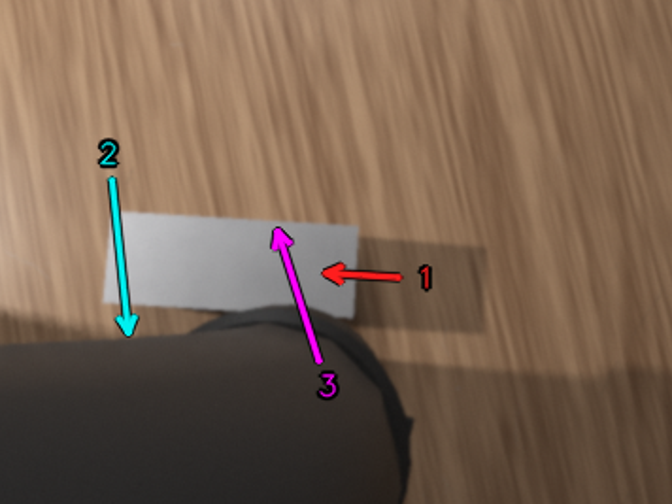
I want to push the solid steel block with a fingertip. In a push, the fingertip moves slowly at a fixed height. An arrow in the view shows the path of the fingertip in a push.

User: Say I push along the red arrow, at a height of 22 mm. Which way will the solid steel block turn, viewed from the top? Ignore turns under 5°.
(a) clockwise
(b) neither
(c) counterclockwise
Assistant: b
